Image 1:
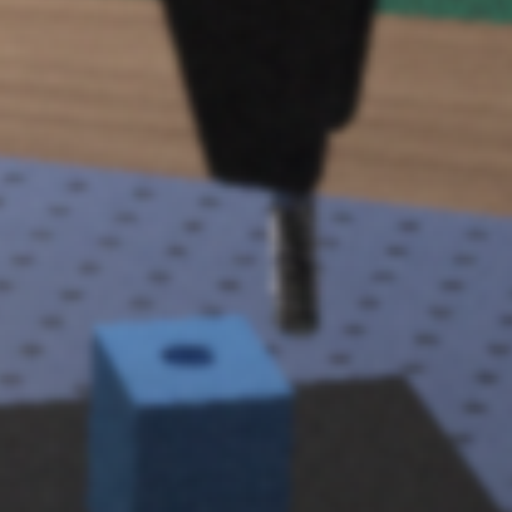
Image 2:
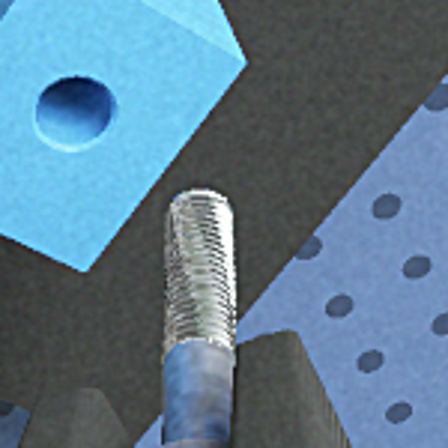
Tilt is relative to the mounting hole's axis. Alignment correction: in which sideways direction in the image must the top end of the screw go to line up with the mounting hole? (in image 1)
Right
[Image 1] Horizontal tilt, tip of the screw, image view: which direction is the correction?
Left
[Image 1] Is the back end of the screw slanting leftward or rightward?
It slants leftward.
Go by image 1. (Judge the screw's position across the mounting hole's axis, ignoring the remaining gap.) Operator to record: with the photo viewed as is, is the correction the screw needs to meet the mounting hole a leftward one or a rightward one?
Leftward
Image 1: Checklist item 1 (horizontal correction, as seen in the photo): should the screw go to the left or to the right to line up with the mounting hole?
Left
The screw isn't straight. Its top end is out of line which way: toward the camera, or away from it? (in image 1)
toward
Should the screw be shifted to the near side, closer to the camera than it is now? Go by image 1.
Yes
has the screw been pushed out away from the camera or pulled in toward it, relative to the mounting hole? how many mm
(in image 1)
pushed out away from the camera, 2.4 mm
